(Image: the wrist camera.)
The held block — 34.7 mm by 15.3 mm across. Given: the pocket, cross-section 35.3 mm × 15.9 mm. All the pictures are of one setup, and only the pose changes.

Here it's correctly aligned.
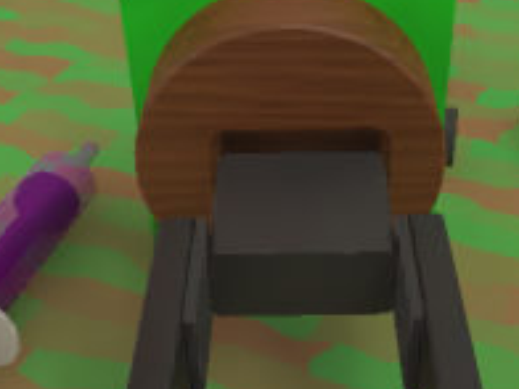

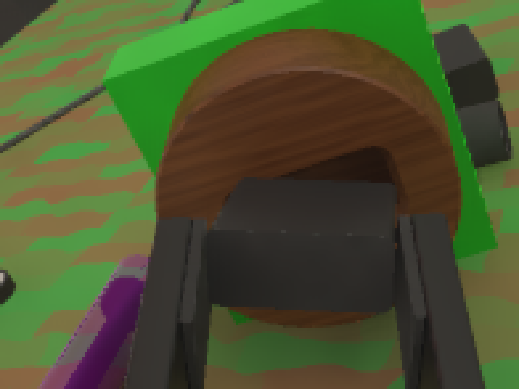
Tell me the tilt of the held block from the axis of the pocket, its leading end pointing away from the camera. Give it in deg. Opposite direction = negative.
14

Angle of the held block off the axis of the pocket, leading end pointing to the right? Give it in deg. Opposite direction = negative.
5

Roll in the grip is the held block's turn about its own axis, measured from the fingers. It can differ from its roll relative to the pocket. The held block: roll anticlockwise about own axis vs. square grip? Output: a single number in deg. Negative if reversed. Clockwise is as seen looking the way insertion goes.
-1
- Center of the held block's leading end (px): (316, 213)
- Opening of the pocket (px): (316, 205)
